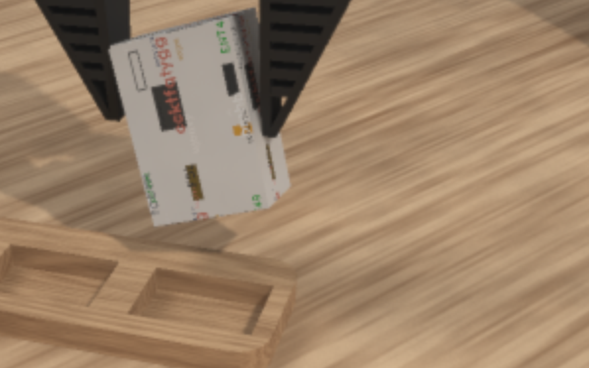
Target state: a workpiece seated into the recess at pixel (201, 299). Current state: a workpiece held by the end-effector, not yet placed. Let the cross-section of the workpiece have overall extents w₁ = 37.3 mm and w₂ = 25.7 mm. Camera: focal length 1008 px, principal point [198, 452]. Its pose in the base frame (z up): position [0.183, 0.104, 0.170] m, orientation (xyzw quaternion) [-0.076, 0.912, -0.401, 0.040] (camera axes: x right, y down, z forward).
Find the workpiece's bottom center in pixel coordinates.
[223, 206]
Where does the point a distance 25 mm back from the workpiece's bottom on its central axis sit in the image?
[204, 125]
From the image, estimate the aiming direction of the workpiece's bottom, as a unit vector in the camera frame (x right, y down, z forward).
[0.23, 0.88, 0.41]
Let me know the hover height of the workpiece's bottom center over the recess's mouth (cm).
1.78
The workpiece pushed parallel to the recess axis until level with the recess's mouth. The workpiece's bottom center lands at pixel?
[223, 256]
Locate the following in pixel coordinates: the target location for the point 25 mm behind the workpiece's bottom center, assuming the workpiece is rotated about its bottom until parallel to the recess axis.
[223, 130]
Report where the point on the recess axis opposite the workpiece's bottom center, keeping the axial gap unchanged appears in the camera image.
[200, 248]
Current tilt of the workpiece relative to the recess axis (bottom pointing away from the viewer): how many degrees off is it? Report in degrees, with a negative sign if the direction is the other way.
-17
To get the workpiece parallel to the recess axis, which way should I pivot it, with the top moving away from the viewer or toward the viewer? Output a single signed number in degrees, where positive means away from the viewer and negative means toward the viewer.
-17
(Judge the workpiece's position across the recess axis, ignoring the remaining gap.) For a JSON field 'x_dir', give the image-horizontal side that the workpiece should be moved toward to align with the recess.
left
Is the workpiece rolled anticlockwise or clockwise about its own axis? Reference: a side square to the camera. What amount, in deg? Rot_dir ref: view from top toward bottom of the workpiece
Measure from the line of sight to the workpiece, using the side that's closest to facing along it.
21 degrees clockwise
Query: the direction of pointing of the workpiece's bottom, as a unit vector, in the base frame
[-0.27, 0.25, -0.93]
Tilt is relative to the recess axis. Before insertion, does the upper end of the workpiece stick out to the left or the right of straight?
left
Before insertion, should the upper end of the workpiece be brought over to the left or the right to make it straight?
right
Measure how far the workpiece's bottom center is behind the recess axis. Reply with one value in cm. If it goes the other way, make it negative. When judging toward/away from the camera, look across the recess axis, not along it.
2.47
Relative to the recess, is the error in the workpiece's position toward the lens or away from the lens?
Away from the lens
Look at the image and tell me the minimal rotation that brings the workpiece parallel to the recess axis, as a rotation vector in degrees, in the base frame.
[-15, -16, 0]
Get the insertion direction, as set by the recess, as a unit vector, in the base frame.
[0.00, 0.00, -1.00]
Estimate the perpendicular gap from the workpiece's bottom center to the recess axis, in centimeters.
2.56
